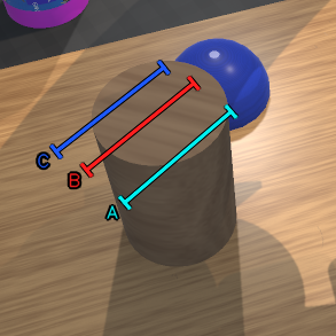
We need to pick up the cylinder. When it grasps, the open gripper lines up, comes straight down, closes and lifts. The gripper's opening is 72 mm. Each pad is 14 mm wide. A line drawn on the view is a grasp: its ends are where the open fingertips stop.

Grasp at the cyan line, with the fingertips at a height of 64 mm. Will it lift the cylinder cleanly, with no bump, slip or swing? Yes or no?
Yes
